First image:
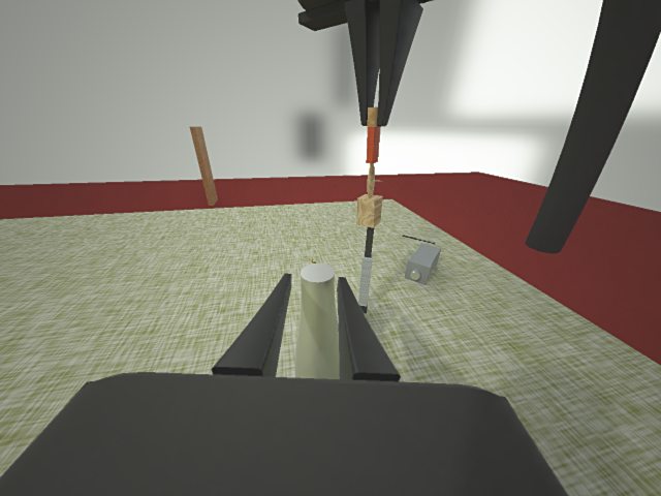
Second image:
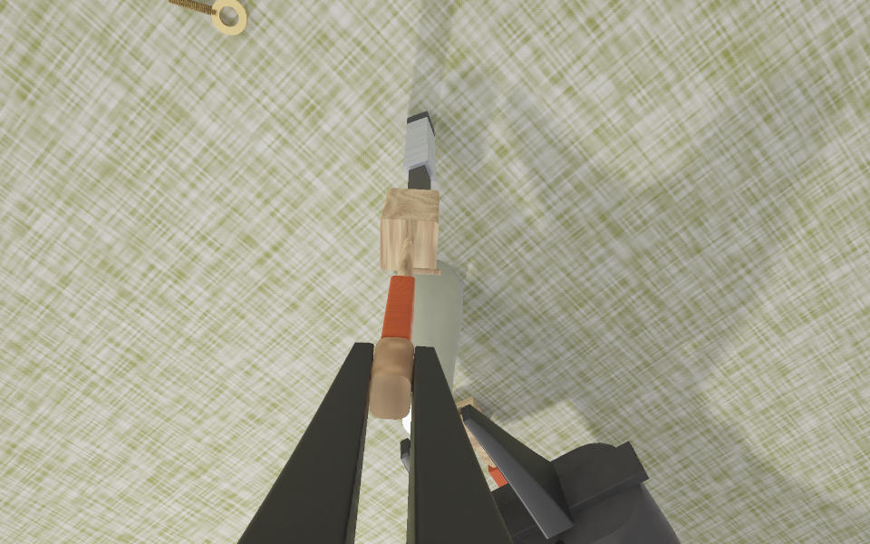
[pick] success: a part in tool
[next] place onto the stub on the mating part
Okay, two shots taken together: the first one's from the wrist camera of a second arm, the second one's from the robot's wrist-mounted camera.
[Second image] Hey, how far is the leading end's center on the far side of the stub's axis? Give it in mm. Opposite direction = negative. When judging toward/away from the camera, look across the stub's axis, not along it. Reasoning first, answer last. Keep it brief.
The second image: leading end at (412, 212), stub at (419, 206)
The first image: leading end at (368, 223), stub at (370, 226)
Let g be the gap along the axis, d the offset away from the second image's camera, and s the offset to the right in the second image
s ≈ -2.0 mm
In the second image it looks 2.1 mm out along the axis: 0.39 g + 0.92 d + 0.01 s = 2.1
In the first image it looks 3.0 mm out along the axis: 0.93 g - 0.35 d - 0.14 s = 3.0
Solving: g = 3.3 mm, d = 0.9 mm
Final answer: 0.9
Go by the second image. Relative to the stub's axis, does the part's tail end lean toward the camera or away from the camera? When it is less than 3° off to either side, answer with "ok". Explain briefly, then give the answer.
If it were straight, the part would be seen about 23° from end-on
It's seen about 24° from end-on
Its tail end leans 24 - 23 = 1° away from the camera, so its leading end points toward the camera
Final answer: ok
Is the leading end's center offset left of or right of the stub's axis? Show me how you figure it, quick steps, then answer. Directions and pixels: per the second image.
Leading end at (412, 212), stub at (419, 206)
Gap along the axis ≈ 3.2 mm
Pushed straight on, it lands at (412, 208)
Its miss has a component of 6.1 px left
Scale that way ≈ 3.0 px/mm
Offset = 6.1 / 3.0 = 2.0 mm
Final answer: left
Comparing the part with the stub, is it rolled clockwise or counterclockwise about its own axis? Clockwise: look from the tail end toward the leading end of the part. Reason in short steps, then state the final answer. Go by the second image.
Across its leading end, its midline runs from (387, 211) to (438, 214)
Matched to the stub, that would run from (388, 220) to (437, 205)
So it's rolled about 22° clockwise
Final answer: clockwise
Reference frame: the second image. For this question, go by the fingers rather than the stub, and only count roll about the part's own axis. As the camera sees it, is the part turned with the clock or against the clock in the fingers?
against
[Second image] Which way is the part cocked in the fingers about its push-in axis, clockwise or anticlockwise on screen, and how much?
anticlockwise, 2°
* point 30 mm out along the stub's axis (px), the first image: (374, 194)
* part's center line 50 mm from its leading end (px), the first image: (372, 165)
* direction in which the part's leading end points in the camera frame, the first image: [0.02, 0.89, 0.46]
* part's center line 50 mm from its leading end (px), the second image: (402, 292)
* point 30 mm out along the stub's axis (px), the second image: (418, 246)
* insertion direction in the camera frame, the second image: [-0.01, -0.49, 0.87]
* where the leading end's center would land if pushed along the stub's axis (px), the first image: (368, 226)
